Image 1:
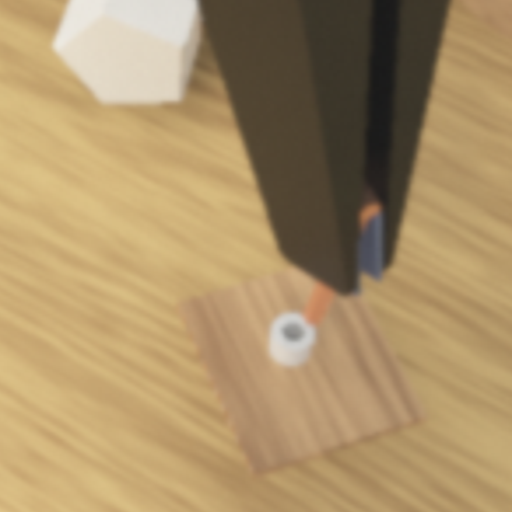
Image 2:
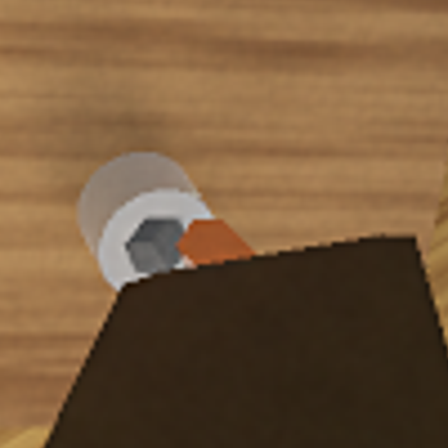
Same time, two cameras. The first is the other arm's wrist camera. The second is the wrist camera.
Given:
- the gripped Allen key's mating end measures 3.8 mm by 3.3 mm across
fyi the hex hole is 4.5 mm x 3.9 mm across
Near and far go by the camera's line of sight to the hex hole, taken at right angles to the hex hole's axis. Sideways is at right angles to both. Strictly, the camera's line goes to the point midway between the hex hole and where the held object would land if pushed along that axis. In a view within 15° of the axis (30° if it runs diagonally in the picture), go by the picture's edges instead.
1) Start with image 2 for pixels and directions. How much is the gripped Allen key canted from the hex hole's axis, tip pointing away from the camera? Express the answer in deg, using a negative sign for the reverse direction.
6

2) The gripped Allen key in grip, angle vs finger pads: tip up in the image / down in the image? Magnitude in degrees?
Down, 2°

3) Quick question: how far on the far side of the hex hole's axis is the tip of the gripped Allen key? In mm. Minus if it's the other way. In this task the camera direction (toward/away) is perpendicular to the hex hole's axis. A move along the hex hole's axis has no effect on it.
-1.3

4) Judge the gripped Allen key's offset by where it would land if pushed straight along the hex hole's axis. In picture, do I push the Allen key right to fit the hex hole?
No

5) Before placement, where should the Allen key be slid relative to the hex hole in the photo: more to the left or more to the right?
It should be slid more to the left.

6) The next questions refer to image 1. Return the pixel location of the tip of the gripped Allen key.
(312, 318)

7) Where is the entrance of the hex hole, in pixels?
(293, 331)

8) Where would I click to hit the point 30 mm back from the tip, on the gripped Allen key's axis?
(358, 216)

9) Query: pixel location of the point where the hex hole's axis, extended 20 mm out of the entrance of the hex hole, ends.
(305, 269)

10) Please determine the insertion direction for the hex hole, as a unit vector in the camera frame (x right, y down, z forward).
[-0.03, 0.60, 0.80]

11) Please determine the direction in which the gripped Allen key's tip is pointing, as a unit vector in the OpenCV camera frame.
[-0.17, 0.62, 0.77]

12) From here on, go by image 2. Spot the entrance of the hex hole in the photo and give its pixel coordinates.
(158, 245)

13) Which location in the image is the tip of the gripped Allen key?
(204, 243)

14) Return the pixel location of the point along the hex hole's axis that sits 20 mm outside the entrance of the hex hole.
(251, 407)

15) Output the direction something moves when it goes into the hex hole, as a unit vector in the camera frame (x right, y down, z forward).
[-0.31, -0.29, 0.91]

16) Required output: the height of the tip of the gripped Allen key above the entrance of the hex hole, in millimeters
4.7 mm

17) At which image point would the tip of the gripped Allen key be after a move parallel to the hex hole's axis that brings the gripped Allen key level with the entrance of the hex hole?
(183, 208)

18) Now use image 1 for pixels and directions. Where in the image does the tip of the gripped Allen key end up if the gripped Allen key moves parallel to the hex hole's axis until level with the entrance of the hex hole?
(309, 332)

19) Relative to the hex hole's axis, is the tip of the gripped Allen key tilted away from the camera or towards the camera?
Towards

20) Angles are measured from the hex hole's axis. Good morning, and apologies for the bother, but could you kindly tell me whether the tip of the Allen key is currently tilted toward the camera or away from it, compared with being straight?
Toward
